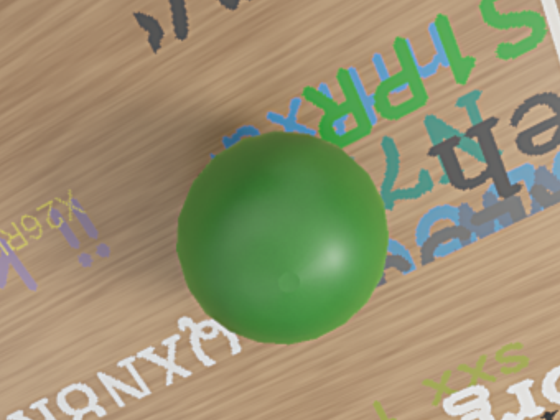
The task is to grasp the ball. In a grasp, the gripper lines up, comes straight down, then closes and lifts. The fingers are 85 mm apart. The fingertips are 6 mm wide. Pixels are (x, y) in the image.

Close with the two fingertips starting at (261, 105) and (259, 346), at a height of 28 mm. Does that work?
Yes
